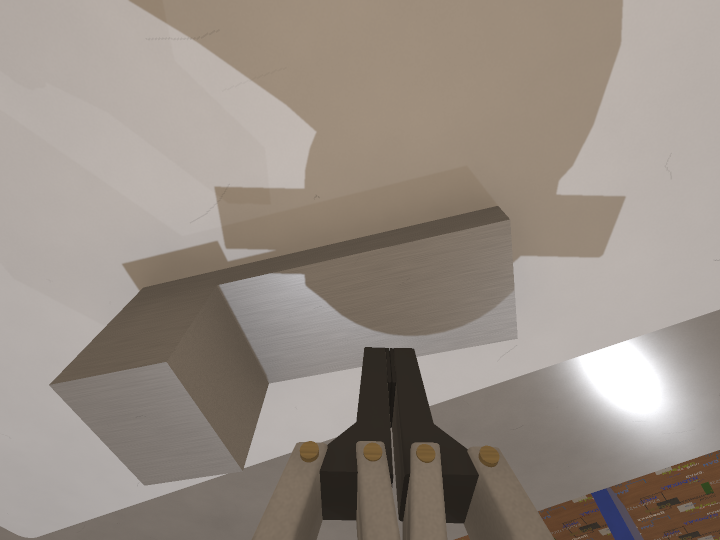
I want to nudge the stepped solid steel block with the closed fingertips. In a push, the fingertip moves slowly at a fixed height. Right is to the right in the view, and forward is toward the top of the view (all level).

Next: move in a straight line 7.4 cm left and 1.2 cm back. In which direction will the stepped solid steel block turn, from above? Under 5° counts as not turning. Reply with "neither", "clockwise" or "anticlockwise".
neither
